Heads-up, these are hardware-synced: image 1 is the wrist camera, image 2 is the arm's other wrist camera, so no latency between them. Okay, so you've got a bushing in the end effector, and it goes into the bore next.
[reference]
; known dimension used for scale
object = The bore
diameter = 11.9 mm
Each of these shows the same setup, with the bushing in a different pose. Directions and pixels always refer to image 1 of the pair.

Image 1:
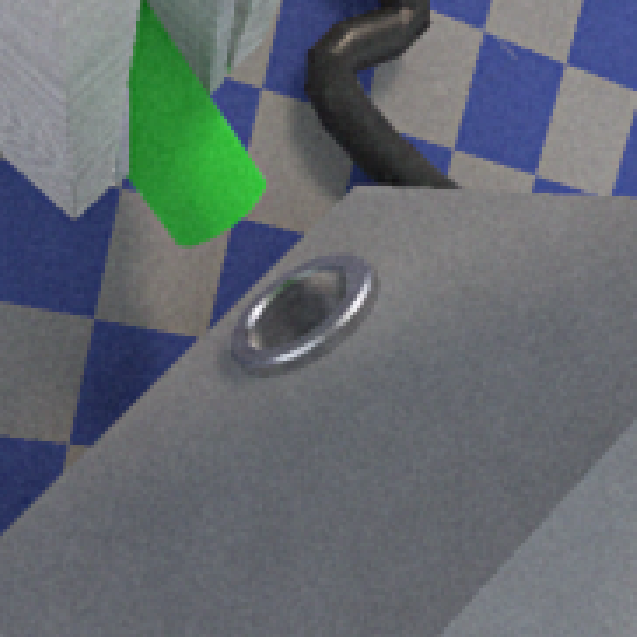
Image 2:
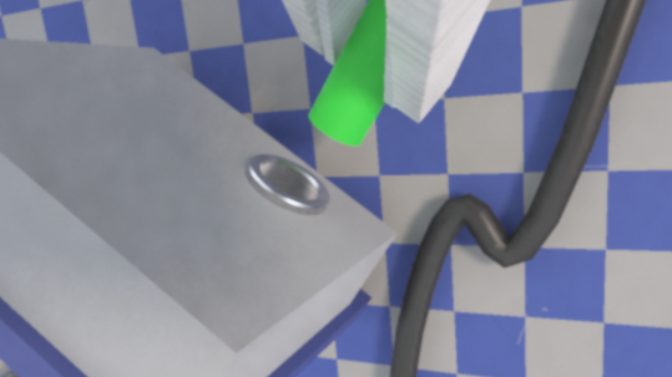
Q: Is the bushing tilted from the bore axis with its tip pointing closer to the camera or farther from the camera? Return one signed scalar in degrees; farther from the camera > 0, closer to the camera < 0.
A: 0.1
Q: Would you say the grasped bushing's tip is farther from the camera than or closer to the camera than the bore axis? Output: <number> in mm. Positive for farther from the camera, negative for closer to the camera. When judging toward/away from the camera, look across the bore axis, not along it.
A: 5.1
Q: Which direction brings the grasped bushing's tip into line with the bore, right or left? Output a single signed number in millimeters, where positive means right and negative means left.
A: 0.8
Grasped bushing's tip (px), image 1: (219, 210)
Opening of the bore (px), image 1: (296, 305)
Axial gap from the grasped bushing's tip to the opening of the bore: 11.8 mm

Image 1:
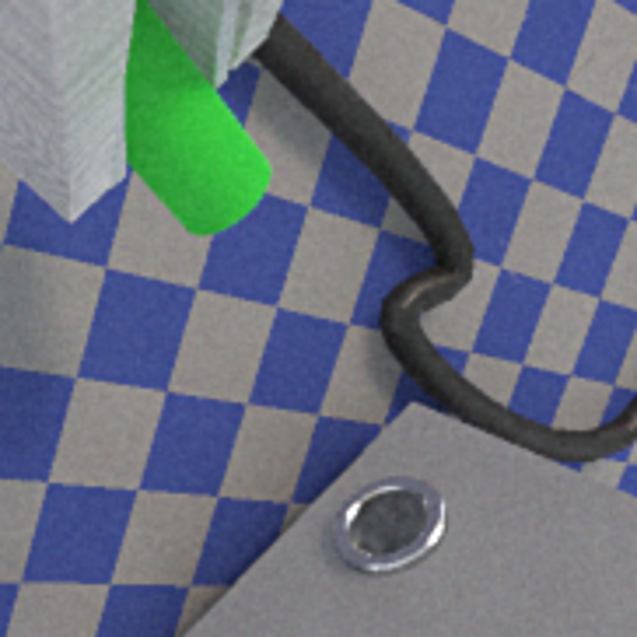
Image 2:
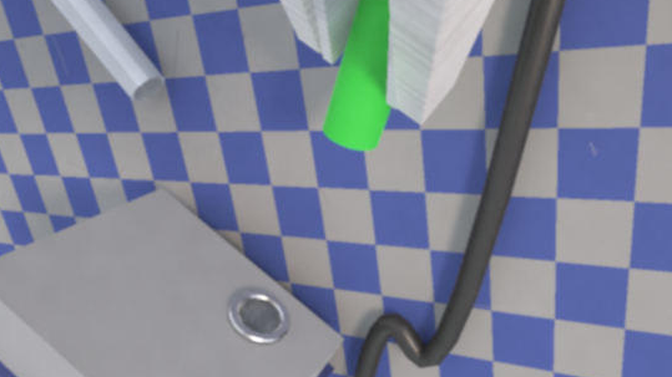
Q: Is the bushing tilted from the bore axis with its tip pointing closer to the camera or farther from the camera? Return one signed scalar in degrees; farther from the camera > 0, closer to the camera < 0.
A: 4.8
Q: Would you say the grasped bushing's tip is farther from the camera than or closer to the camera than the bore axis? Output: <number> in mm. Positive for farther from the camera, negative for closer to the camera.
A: -5.2
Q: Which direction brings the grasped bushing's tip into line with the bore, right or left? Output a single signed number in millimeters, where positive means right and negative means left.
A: -2.5
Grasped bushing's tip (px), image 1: (225, 194)
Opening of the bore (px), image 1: (386, 519)
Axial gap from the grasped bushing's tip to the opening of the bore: 62.7 mm

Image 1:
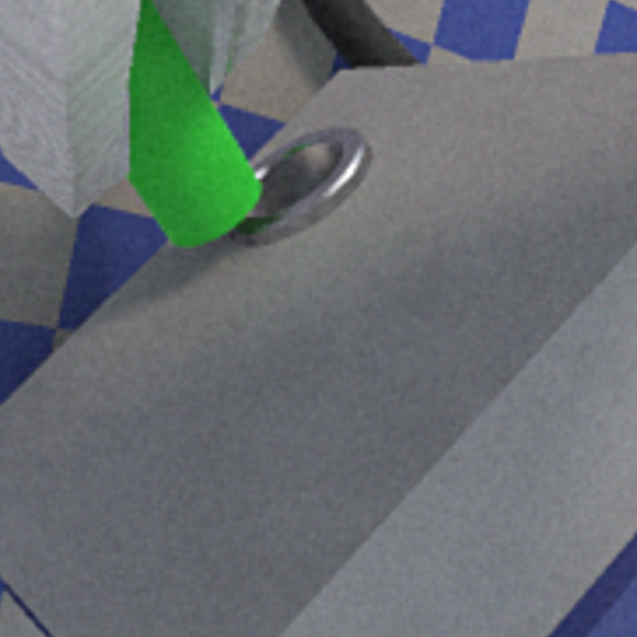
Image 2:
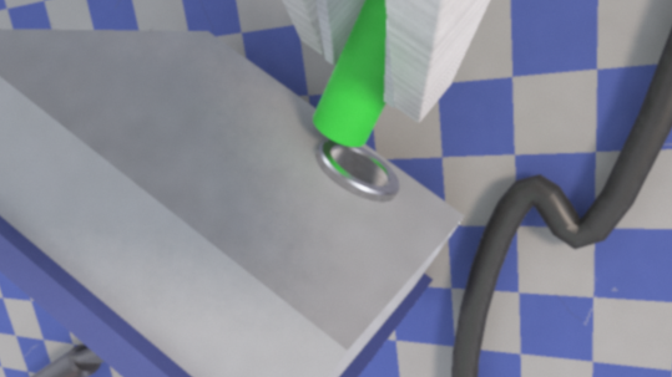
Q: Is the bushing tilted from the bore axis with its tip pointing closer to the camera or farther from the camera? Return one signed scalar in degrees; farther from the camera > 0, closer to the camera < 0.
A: 4.0
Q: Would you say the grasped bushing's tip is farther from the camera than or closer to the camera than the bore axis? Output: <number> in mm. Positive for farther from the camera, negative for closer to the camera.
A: -0.9
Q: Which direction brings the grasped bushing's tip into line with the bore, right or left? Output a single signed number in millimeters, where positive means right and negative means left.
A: 8.5
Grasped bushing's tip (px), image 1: (213, 209)
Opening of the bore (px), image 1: (289, 177)
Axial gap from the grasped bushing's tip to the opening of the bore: 2.2 mm

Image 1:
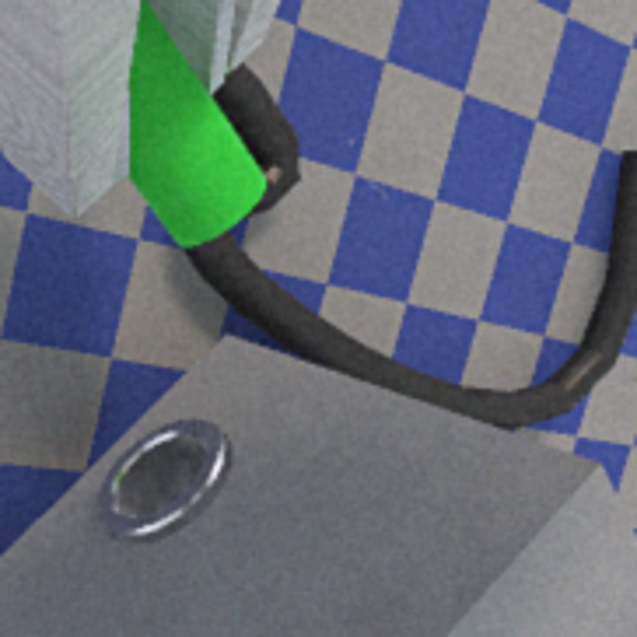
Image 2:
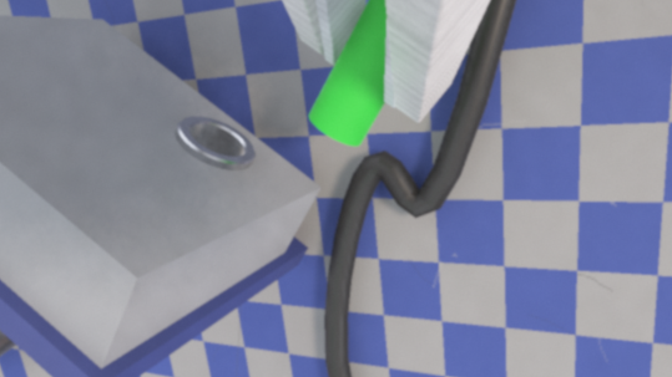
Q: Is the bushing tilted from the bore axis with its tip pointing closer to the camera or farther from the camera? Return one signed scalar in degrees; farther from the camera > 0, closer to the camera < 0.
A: -2.7
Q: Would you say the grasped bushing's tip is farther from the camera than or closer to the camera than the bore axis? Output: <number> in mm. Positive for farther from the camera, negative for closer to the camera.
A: 4.7
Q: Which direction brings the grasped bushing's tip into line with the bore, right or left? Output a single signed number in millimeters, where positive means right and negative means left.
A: -22.4
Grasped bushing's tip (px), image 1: (220, 210)
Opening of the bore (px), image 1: (157, 472)
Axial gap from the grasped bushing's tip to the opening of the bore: 18.8 mm

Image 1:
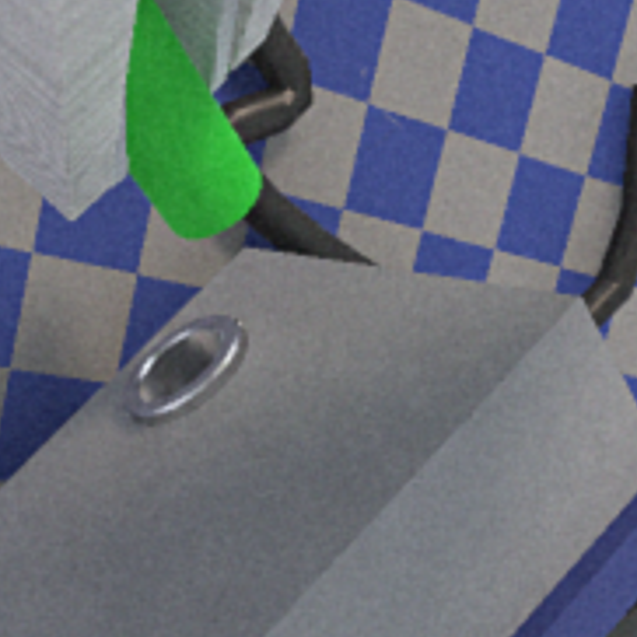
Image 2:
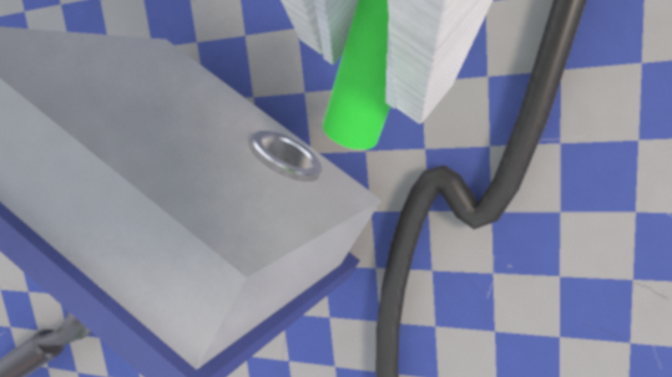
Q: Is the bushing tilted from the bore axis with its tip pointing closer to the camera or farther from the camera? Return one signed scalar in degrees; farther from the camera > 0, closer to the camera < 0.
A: 16.7
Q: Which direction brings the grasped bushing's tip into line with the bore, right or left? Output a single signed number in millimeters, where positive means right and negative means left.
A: -14.3
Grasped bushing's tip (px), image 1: (213, 198)
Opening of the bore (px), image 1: (178, 362)
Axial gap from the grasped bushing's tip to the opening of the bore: 14.7 mm
